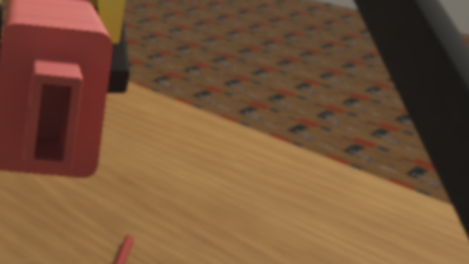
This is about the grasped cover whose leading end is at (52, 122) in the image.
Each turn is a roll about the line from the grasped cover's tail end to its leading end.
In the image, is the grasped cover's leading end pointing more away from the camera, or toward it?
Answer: Toward

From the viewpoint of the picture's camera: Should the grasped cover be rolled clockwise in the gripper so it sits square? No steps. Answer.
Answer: No

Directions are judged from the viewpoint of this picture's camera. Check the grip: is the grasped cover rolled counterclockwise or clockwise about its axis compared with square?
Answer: Clockwise

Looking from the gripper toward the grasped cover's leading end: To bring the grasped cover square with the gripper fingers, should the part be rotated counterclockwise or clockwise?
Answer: Clockwise

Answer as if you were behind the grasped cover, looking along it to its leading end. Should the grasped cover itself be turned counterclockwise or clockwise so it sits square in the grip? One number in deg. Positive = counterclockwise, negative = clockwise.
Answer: -5
